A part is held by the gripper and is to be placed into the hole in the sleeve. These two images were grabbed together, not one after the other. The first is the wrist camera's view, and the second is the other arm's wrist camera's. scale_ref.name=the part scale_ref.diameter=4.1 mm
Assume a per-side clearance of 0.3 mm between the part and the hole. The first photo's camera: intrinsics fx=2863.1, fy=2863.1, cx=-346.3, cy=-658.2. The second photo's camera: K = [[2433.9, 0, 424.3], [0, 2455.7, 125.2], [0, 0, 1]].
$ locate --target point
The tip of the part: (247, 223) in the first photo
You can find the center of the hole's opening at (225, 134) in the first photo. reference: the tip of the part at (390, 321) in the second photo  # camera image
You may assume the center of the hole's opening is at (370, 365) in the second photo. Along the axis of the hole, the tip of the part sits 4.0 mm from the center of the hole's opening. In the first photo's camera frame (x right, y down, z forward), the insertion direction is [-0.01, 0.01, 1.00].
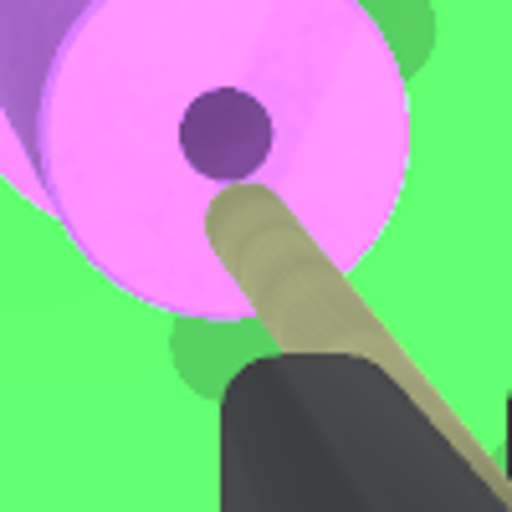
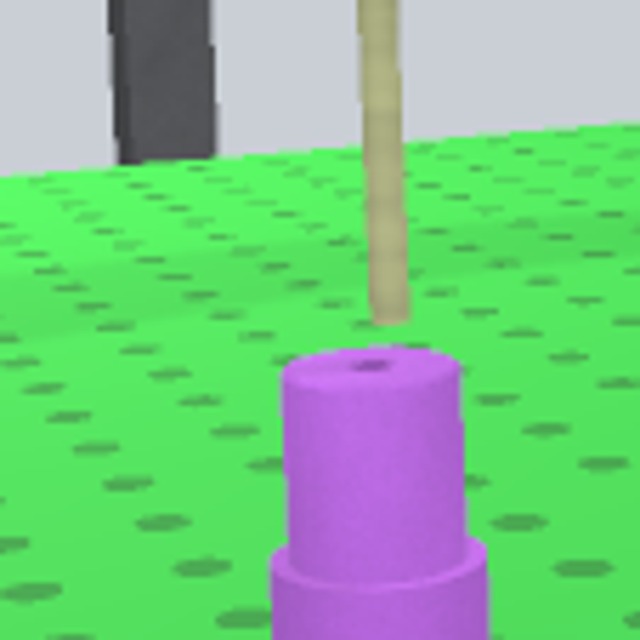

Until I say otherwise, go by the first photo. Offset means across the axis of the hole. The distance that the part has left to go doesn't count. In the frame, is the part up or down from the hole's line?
It's down from the line in the frame.
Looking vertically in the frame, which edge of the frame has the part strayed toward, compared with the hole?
The bottom edge
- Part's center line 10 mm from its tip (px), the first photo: (297, 291)
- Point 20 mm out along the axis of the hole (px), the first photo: (327, 260)
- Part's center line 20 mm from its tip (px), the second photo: (382, 123)
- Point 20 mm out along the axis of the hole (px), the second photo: (361, 167)
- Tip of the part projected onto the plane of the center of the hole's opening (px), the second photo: (391, 359)
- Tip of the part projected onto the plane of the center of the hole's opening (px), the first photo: (229, 199)
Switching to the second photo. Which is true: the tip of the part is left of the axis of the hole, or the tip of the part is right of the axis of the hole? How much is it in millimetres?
Right, 2.2 mm
